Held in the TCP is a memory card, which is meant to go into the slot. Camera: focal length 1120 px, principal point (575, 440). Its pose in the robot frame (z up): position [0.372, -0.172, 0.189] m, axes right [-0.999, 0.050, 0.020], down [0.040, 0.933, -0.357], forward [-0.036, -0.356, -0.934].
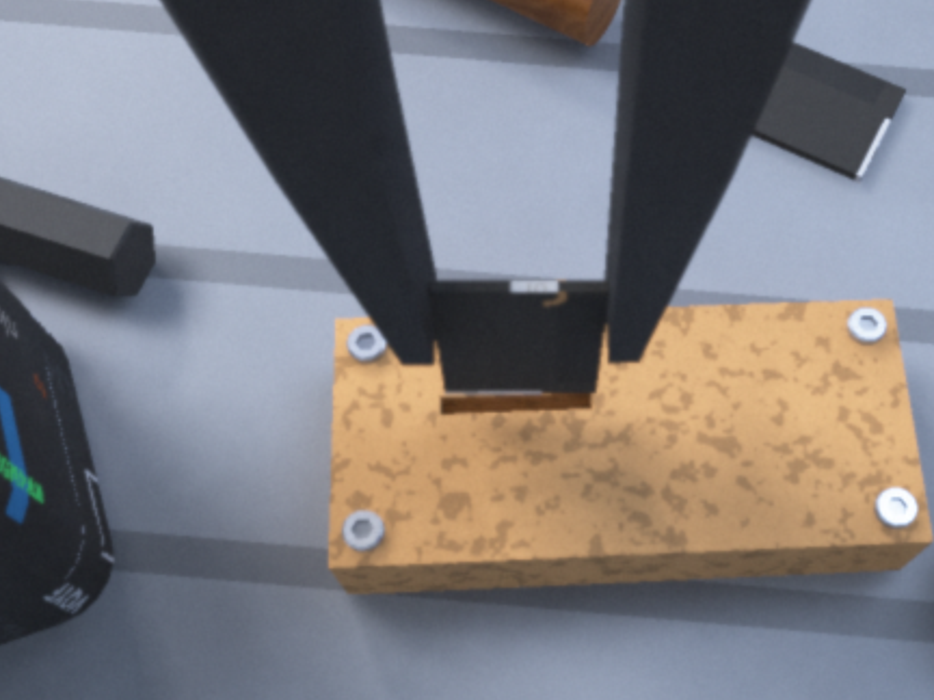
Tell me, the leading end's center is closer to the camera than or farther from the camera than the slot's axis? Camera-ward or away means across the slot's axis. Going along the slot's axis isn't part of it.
Closer

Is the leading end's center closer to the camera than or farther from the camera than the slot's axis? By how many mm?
0.8 mm closer

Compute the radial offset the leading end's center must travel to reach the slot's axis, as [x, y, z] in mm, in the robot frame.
[0.9, -0.7, 0.0]

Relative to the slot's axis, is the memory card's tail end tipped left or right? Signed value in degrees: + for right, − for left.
1.3

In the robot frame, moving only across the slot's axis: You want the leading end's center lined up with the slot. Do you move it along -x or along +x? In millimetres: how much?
0.9 mm +x

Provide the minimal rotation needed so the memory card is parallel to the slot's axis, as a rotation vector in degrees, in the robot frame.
[-1, 1, 0]

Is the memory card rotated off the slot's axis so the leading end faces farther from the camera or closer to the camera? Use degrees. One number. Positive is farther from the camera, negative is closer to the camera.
-1.3

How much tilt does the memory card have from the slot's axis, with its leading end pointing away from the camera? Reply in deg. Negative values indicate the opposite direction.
-1.3

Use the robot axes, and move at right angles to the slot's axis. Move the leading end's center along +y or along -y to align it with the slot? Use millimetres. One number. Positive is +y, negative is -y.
-0.7

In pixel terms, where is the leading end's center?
(520, 388)

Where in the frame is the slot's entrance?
(516, 402)

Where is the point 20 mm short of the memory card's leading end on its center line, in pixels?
(520, 329)

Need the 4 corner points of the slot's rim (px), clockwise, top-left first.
(440, 397), (591, 391), (592, 408), (440, 414)

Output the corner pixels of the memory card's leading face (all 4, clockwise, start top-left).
(445, 382), (595, 382), (596, 394), (444, 394)

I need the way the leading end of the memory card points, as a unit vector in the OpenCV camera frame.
[-0.04, 0.38, 0.92]

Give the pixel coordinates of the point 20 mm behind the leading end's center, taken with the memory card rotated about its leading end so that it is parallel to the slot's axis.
(517, 331)

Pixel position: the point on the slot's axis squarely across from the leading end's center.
(515, 384)

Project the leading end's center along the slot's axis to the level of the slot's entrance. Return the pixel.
(521, 406)
